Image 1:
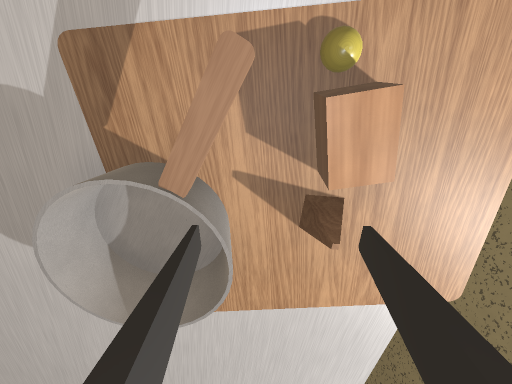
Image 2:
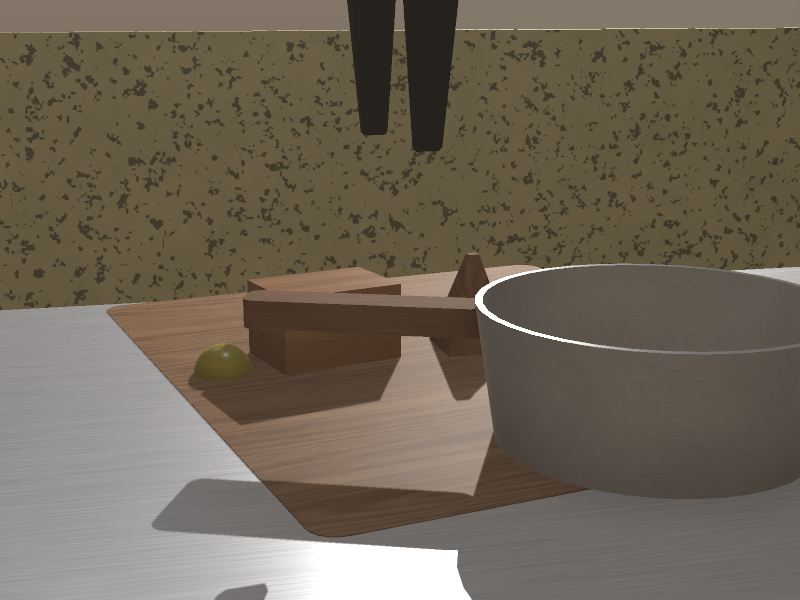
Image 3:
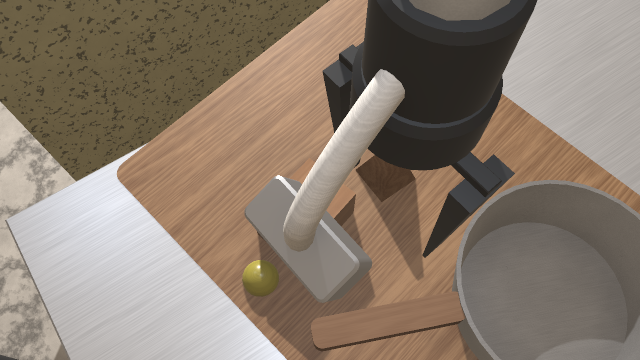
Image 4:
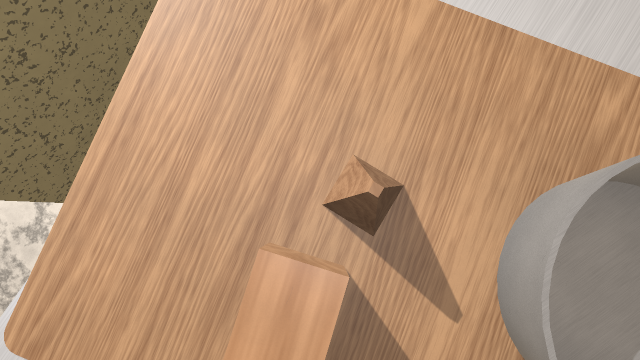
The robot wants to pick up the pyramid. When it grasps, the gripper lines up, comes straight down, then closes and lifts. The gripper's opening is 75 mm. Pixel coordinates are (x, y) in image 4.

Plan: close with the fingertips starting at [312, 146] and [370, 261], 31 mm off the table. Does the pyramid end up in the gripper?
No
